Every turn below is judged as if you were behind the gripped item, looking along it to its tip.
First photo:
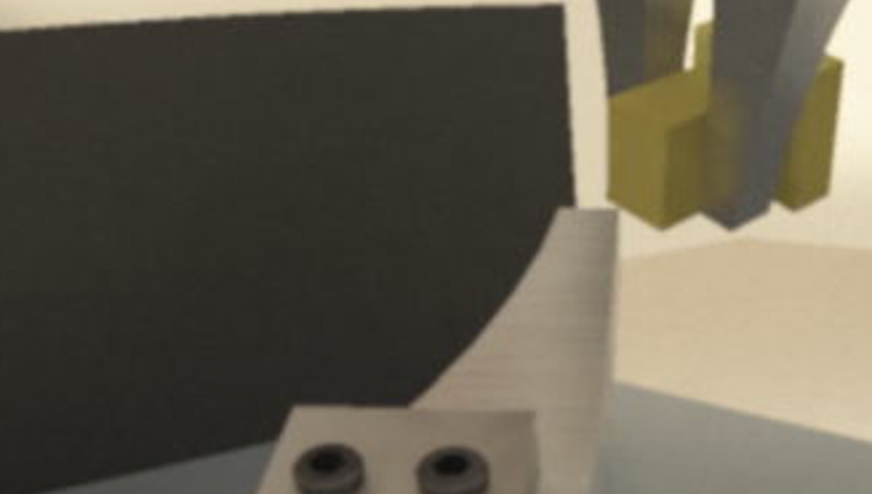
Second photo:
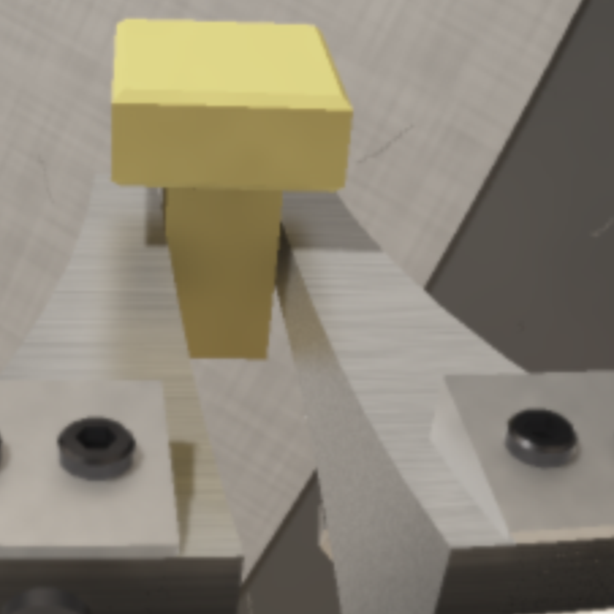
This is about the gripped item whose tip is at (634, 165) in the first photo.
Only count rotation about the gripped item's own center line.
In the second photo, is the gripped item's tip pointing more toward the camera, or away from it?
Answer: Away

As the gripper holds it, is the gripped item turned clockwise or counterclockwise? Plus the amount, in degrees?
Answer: Clockwise, 3°
